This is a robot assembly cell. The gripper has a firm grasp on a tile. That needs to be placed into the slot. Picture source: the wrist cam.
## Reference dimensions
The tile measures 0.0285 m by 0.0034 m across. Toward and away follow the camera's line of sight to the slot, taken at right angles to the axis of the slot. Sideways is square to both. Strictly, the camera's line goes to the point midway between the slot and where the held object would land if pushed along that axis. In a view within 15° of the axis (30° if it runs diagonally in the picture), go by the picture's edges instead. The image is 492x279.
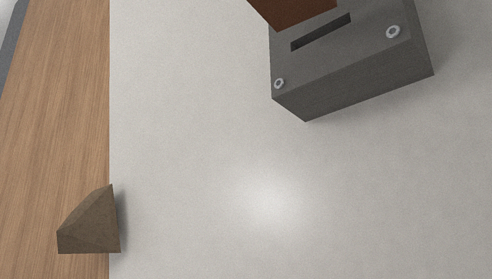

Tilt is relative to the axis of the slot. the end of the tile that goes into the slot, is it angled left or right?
left
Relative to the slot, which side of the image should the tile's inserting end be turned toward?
Right
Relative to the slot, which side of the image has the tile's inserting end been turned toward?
Left
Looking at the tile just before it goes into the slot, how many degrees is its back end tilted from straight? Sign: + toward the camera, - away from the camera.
+6°
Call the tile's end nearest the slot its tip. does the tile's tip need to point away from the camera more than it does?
no
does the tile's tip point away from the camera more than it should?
yes
